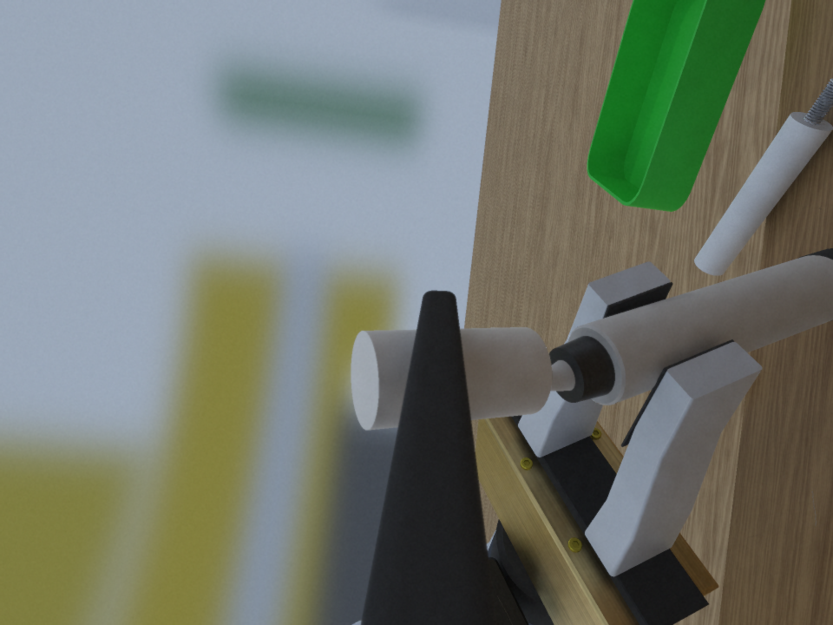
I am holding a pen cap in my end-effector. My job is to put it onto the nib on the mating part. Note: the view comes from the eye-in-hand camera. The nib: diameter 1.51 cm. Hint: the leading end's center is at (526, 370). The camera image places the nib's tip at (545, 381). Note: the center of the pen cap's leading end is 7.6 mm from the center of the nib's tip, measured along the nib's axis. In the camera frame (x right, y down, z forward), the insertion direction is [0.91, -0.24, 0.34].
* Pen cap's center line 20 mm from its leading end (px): (443, 375)
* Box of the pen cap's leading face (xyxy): [503, 327, 553, 414]
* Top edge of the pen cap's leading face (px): (518, 328)
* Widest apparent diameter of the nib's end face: 20 px
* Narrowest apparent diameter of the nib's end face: 10 px
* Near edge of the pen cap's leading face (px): (551, 361)
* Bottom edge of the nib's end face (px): (548, 391)
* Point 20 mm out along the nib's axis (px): (470, 407)
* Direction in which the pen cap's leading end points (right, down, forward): [0.93, -0.01, 0.38]
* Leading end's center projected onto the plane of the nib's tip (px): (554, 360)
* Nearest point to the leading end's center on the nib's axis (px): (517, 391)

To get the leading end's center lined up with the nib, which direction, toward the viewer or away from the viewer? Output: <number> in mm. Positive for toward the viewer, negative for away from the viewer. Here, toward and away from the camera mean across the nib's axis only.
-7.0

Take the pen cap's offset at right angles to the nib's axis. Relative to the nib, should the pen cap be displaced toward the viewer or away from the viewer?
Away from the viewer

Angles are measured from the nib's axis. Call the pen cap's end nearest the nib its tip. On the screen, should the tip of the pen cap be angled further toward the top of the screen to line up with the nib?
Yes

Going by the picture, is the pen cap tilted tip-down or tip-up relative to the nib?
tip-down

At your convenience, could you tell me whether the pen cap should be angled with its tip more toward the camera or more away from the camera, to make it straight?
Toward

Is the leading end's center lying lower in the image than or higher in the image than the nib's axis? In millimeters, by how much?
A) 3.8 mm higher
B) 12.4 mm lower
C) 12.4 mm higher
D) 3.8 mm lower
A

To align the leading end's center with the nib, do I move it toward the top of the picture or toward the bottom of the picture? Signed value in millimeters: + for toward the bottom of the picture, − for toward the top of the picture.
3.8
